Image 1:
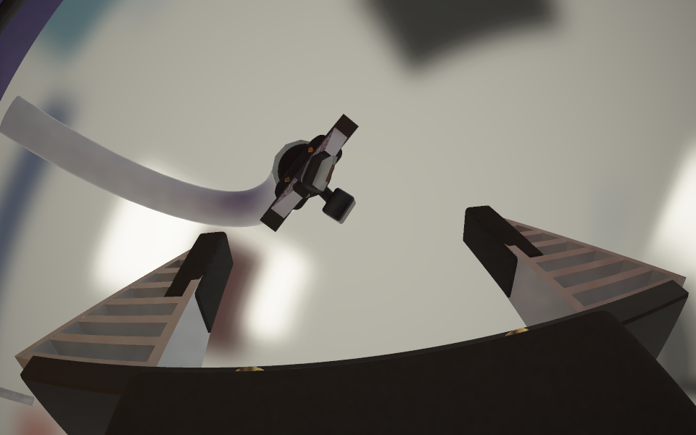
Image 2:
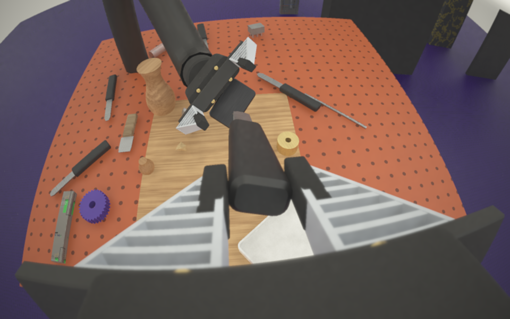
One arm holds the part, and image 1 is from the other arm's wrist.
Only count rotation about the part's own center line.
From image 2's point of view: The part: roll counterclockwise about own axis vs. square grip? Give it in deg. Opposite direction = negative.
-16
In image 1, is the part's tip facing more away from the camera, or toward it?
toward
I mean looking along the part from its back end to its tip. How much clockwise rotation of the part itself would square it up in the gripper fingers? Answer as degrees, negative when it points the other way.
-16
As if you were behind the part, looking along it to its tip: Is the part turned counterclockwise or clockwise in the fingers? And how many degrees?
16° clockwise
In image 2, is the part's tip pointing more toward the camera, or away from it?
away
